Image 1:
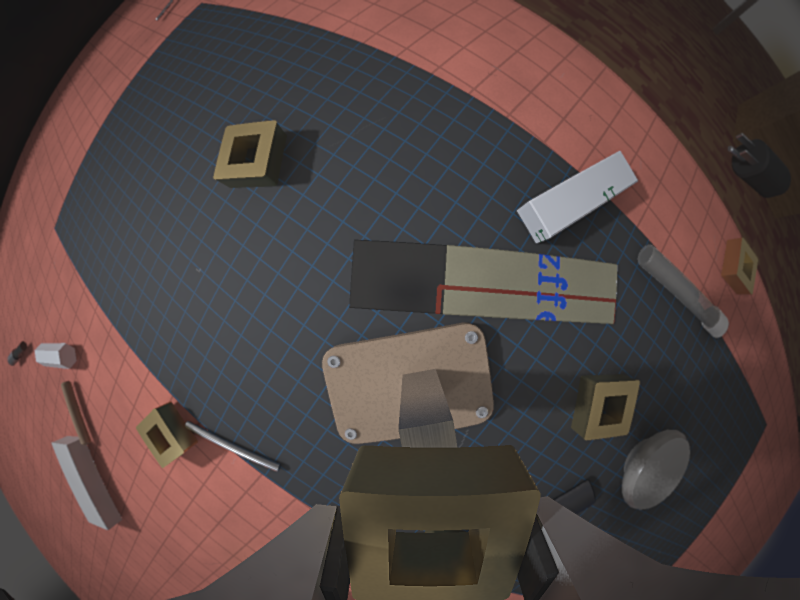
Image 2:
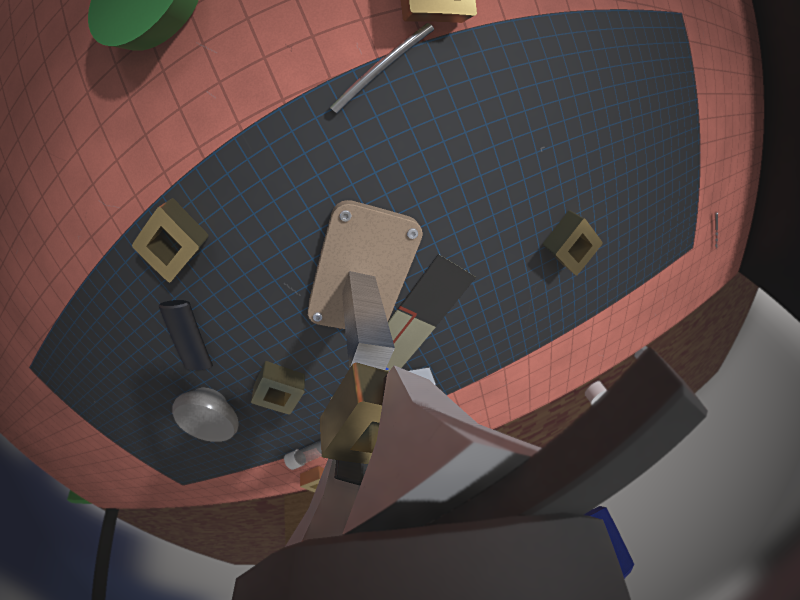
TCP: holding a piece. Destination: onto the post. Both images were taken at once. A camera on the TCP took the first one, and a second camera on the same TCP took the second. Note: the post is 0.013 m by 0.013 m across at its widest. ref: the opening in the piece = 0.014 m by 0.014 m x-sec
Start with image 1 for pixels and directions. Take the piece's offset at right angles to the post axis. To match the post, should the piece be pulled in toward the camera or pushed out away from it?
Pulled in

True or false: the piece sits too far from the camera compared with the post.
True

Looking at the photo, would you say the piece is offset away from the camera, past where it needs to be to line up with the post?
Yes

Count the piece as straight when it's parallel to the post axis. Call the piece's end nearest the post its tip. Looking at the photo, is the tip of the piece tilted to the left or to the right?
To the right.

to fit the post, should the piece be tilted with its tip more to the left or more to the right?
left

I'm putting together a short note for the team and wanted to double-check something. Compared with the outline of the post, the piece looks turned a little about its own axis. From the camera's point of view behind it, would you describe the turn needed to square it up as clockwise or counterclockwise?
Counterclockwise
